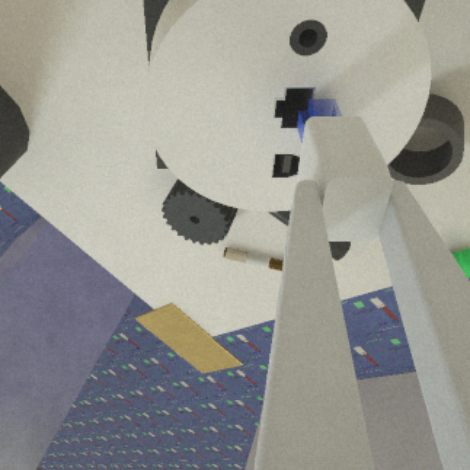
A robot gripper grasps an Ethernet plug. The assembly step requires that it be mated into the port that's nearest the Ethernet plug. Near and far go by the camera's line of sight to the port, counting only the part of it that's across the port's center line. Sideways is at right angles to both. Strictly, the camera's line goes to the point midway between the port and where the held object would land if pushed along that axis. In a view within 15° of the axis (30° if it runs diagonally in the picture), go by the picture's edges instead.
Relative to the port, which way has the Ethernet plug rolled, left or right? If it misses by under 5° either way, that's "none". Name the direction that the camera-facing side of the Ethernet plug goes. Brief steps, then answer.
Across its tip, its midline runs from [302, 118] to [334, 118]
Matched to the port, that would run from [302, 118] to [334, 118]
So it's rolled about 0°
Answer: none
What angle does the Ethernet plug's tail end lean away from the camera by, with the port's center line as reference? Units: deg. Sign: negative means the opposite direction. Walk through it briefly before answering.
If it were straight, the Ethernet plug would be seen about 36° from end-on
It's seen about 30° from end-on
Its tail end leans 36 - 30 = 6° closer to the camera, so its tip points farther from the camera
Answer: -6
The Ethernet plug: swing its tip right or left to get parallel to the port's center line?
right
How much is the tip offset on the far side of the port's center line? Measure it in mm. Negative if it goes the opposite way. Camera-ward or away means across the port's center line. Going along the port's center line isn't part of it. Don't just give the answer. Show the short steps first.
Tip at [318, 118], port at [296, 108]
Gap along the axis ≈ 0.8 mm
Pushed straight in, it lands at [318, 117]
Its miss has a component of 14.0 px farther from the camera
Scale that way ≈ 3.1 px/mm
Offset = 14.0 / 3.1 = 4.5 mm
Answer: +4.5
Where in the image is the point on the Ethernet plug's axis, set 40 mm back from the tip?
[353, 211]
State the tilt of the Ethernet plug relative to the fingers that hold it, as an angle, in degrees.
11°
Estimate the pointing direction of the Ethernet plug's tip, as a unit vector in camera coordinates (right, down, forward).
[0.00, -0.65, 0.76]
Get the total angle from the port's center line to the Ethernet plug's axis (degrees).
6°
